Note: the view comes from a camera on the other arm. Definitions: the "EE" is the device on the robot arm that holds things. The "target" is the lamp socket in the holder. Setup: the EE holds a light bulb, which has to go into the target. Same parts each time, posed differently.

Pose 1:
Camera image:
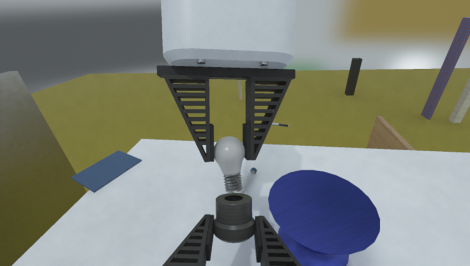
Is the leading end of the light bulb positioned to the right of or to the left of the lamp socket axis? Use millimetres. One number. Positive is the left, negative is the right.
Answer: -0.4
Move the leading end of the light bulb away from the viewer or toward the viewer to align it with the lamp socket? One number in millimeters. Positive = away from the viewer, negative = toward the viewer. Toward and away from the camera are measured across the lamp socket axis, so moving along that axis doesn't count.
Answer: 1.8

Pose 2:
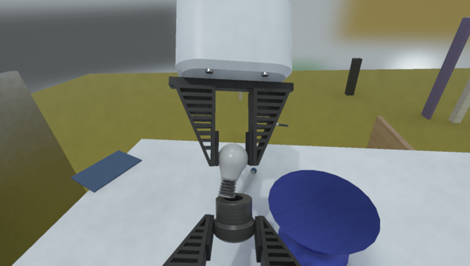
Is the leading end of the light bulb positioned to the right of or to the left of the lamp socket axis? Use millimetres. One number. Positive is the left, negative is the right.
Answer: 4.9
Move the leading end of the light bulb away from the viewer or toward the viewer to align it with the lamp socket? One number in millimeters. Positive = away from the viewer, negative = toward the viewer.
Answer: 0.9

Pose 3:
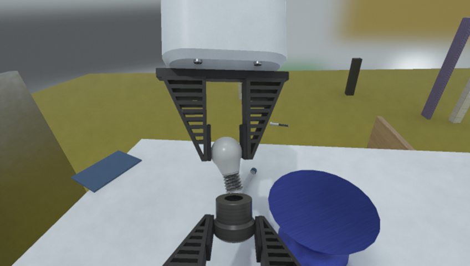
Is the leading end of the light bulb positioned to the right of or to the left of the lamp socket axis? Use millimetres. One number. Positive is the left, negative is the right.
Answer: -0.6
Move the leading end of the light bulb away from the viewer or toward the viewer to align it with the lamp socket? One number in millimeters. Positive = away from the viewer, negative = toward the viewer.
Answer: 4.0

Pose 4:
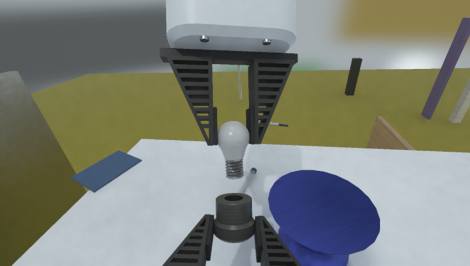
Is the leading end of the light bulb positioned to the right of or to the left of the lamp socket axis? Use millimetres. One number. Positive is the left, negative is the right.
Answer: -1.0
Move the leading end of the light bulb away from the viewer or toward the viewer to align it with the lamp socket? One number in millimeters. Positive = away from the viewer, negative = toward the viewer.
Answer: 5.6

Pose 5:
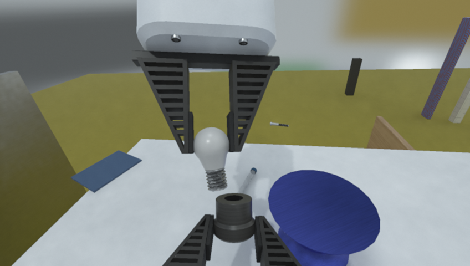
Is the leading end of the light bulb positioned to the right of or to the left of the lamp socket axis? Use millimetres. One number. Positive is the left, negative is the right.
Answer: 9.7
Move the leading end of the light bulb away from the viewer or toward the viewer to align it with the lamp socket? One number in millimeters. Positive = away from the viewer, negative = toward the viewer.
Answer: 17.7

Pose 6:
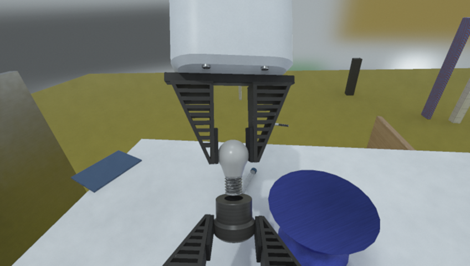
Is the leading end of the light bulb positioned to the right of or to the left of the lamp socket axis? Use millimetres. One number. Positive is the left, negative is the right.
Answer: 0.0
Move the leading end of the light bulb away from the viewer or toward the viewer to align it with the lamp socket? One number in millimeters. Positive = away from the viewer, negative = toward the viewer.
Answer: 0.0

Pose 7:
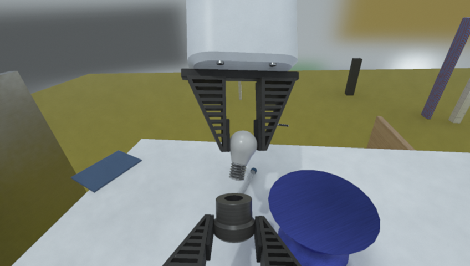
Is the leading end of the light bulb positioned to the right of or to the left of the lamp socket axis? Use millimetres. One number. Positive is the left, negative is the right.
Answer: -2.1
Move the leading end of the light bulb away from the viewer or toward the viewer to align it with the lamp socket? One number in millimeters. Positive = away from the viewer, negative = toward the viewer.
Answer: -13.3

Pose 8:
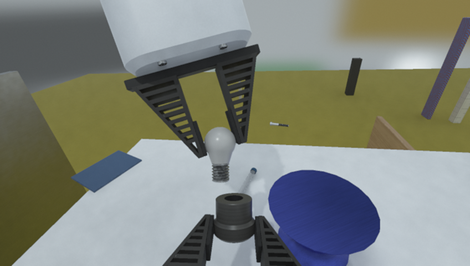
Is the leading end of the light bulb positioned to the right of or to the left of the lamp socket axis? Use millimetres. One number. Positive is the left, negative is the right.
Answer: 8.5
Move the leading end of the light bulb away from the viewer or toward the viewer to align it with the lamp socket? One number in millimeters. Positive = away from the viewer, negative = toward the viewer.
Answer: 0.7
